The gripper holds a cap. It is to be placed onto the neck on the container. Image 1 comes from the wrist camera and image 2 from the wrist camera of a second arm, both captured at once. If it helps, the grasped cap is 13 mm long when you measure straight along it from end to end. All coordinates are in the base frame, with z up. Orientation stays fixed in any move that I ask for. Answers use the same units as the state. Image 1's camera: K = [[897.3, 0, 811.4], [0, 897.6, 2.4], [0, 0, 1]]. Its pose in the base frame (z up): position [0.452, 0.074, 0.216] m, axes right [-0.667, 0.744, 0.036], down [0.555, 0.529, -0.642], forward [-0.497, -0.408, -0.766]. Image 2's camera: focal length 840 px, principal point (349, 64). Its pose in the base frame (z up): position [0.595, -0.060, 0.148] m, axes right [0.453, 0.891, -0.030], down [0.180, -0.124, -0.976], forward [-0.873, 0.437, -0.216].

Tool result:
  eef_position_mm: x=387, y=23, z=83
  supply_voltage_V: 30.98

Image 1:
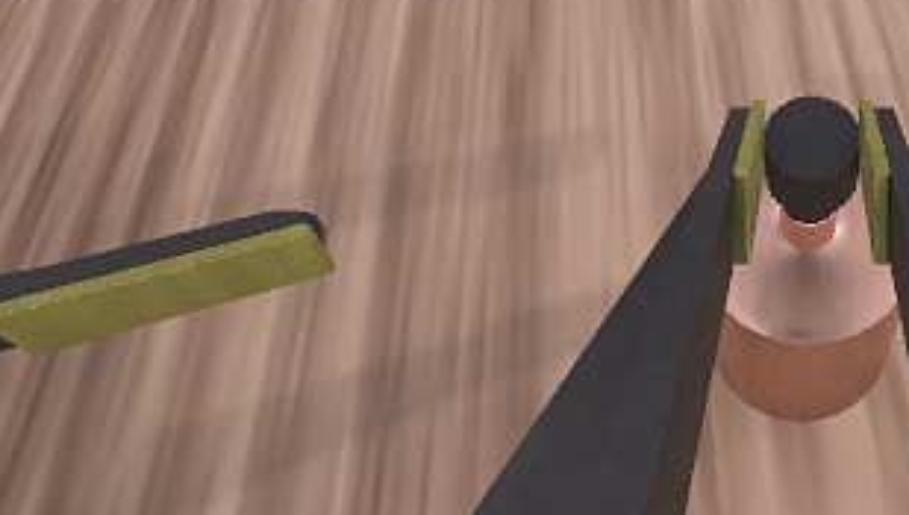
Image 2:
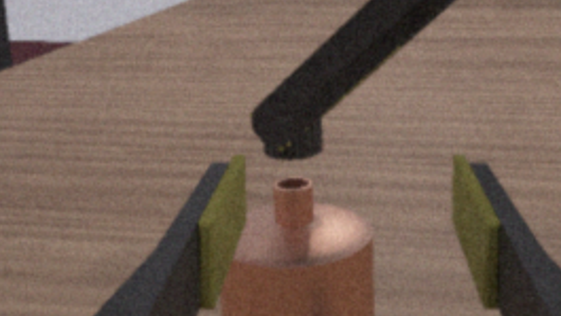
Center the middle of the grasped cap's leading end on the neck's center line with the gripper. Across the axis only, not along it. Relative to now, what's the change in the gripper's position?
x=-1, y=-1, z=0
